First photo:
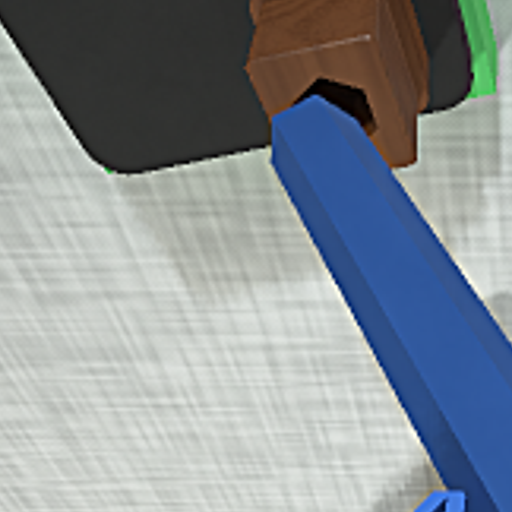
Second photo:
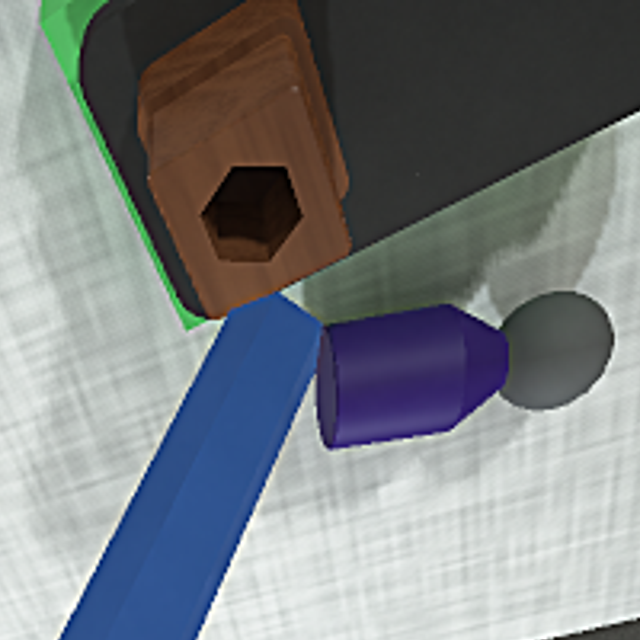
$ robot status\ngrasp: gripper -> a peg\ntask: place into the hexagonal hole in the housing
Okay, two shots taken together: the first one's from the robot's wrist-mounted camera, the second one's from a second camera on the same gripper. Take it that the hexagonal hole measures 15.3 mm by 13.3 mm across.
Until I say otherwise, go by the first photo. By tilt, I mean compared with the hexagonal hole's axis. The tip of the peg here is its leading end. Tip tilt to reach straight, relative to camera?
9° toward the camera.

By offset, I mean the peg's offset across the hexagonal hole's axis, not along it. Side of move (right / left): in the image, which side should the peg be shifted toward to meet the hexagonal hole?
Right

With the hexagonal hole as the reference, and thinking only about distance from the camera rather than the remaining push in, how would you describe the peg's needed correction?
Further from the camera

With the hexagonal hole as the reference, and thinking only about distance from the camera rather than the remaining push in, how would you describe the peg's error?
Closer to the camera than the target

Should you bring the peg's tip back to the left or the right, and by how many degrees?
The right, 20°

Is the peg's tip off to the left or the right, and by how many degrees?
The left, 20°
